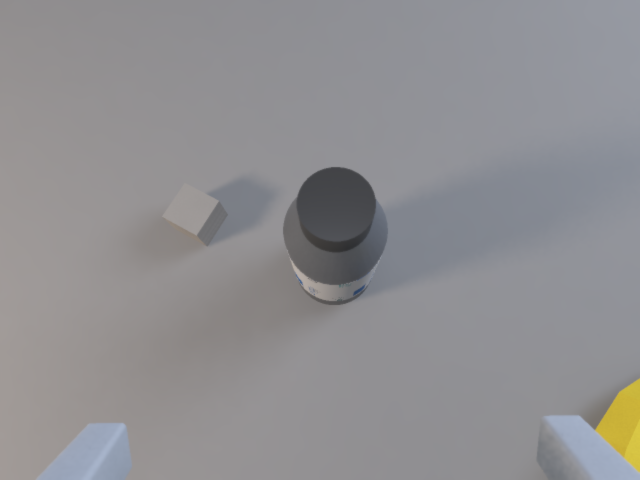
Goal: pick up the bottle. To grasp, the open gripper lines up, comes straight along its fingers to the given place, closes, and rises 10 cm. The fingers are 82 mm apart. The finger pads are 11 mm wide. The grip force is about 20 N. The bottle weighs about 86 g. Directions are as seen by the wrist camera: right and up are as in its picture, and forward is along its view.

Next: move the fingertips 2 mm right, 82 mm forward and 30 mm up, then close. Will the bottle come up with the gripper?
No

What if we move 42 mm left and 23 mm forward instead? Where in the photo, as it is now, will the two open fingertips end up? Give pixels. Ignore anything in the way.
(3, 404) and (326, 398)

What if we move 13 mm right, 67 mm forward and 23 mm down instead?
(245, 425) and (480, 421)

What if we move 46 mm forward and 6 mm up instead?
(192, 358) and (464, 353)

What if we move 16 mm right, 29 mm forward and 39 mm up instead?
(236, 250) and (546, 243)

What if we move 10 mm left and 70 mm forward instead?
(183, 357) and (414, 352)

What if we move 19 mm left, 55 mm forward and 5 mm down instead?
(142, 384) and (395, 379)
